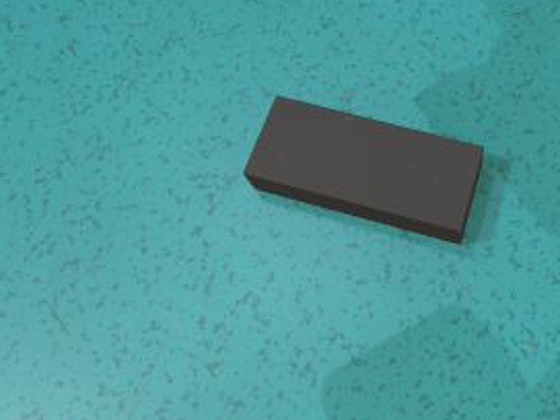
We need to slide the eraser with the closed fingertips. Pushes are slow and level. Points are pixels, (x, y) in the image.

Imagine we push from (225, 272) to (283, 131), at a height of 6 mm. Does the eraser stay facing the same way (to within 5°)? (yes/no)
no
